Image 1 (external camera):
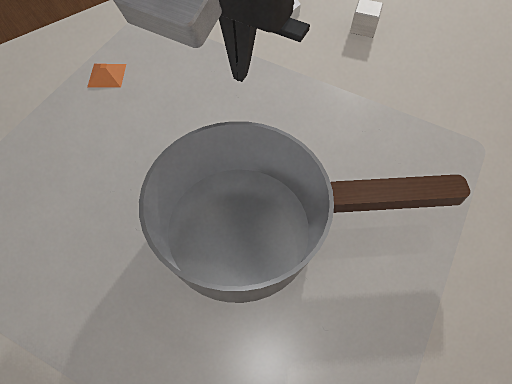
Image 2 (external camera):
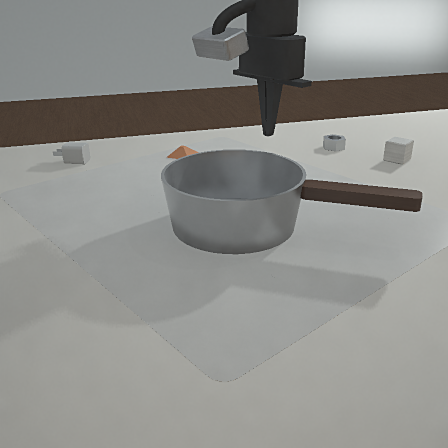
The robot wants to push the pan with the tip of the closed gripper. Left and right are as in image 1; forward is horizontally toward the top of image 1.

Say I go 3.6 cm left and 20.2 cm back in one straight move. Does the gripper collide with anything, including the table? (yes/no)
no
